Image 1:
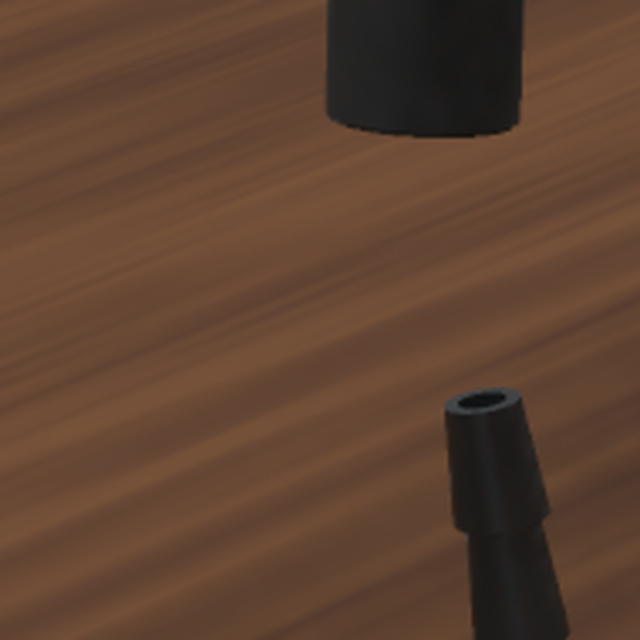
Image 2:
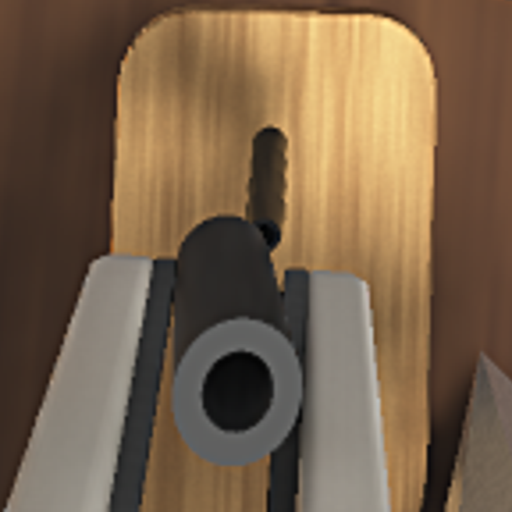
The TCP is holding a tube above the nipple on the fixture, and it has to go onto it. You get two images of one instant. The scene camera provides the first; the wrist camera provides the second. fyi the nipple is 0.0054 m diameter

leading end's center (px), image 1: (422, 121)
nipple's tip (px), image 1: (482, 400)
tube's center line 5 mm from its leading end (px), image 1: (425, 27)
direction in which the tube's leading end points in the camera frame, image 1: [-0.06, 0.93, 0.36]
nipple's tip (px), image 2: (264, 235)
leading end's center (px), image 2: (222, 266)
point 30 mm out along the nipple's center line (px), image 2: (254, 388)
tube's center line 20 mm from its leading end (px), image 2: (231, 336)
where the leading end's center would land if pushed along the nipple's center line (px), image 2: (231, 207)
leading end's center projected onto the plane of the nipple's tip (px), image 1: (466, 374)
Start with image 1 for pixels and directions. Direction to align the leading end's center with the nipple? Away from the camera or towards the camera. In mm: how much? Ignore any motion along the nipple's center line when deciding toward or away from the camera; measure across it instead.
5.3 mm towards
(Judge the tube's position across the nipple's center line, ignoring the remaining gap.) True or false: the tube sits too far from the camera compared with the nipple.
True
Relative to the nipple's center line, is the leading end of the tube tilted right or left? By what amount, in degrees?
11° left
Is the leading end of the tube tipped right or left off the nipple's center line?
left
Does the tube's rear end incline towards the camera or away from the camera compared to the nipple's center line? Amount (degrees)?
3° away
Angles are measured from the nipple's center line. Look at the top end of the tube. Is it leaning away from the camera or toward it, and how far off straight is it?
Away from the camera, 3 degrees
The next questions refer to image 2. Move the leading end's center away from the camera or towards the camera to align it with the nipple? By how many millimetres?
3.1 mm away
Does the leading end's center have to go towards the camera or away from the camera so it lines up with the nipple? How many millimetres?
3.1 mm away
